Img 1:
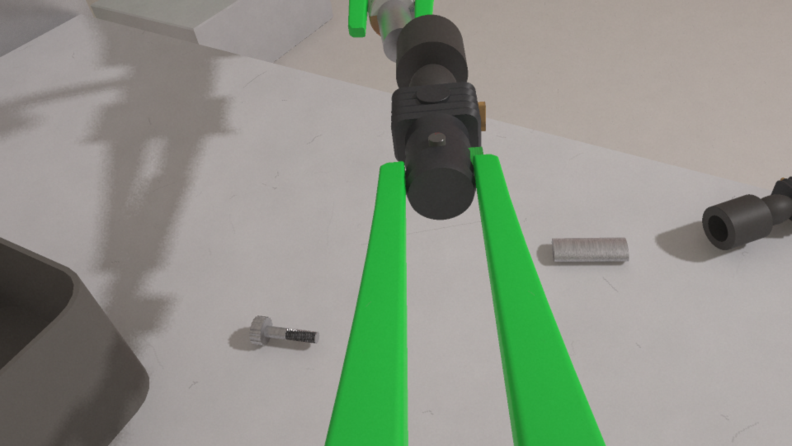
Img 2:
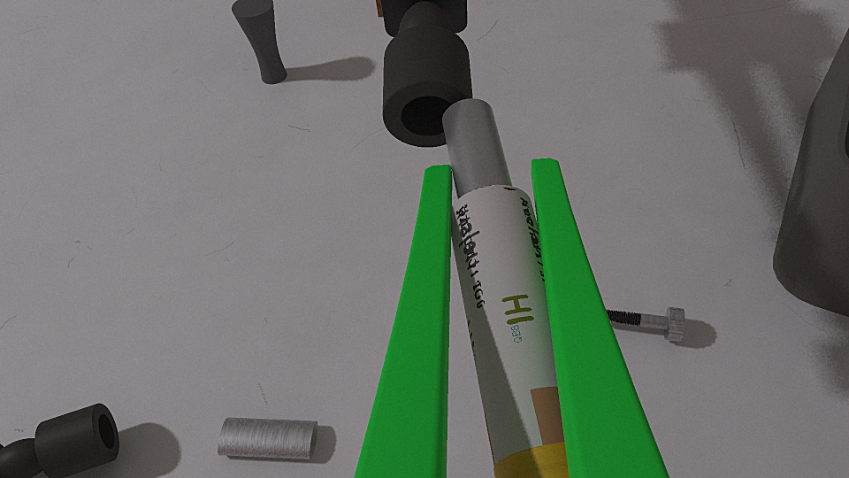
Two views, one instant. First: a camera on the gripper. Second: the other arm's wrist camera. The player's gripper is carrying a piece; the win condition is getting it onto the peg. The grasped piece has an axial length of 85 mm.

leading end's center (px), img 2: (428, 116)
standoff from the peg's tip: 2.9 mm
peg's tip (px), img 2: (467, 117)
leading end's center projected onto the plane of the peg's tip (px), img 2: (429, 124)
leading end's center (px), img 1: (429, 46)
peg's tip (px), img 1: (401, 46)

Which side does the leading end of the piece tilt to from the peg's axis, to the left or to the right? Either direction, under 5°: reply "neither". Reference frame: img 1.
right

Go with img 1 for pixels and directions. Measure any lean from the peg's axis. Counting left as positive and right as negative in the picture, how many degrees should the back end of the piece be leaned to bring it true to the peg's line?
-6.4°

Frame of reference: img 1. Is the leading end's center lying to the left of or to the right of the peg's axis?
right
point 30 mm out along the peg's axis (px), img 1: (411, 83)
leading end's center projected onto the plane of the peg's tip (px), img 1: (428, 43)
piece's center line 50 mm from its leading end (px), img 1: (435, 120)
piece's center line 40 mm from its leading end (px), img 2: (425, 19)
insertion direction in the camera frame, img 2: [0.13, 0.82, -0.56]
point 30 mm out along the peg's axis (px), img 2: (449, 40)

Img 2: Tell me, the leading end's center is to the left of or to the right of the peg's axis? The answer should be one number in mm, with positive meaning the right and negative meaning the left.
-9.8

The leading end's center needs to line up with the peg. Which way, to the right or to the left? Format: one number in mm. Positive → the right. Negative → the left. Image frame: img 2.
9.8
